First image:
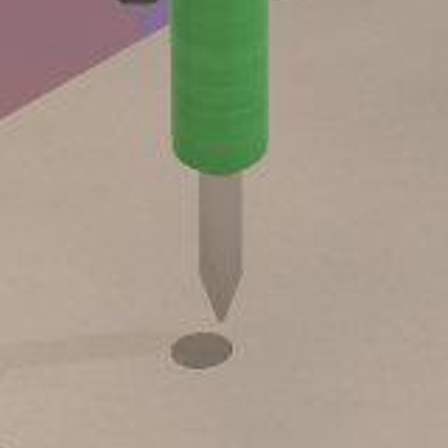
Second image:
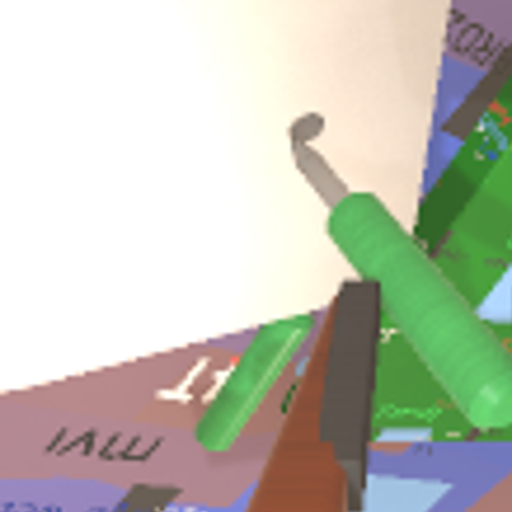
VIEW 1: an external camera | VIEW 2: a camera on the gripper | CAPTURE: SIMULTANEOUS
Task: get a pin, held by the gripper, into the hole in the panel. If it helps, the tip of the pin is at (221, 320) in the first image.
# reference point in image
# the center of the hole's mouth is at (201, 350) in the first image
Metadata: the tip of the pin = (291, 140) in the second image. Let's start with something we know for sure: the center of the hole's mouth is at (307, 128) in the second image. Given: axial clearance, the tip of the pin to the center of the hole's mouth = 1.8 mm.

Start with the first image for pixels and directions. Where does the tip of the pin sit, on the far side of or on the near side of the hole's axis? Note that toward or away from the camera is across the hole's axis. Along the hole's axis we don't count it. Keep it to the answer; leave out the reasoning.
Far side

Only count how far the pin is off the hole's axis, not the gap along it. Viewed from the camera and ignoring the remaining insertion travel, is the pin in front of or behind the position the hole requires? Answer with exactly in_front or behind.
behind

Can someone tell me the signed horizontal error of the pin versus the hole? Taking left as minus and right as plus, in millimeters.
+2 mm

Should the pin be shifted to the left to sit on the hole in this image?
Yes

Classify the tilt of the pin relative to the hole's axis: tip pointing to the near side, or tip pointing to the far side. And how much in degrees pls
Far side, 8°

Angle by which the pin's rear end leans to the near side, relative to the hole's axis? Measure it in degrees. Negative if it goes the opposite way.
+8

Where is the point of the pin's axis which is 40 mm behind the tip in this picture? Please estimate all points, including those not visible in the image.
(219, 30)

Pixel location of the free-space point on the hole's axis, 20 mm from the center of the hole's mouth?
(189, 194)

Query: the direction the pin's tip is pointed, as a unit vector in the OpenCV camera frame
[-0.08, 0.78, 0.62]

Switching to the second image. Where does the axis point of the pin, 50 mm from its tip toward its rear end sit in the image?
(430, 312)

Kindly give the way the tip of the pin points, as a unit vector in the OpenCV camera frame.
[-0.50, -0.53, 0.68]

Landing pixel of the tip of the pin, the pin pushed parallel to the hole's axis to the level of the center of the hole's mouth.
(288, 133)

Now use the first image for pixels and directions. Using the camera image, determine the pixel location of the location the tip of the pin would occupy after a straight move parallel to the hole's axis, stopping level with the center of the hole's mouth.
(222, 333)

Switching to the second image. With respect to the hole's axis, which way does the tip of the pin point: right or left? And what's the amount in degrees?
Left, 6°

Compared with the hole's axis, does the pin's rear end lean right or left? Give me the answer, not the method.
Right

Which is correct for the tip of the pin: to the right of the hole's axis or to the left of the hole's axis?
Left

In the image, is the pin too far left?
Yes
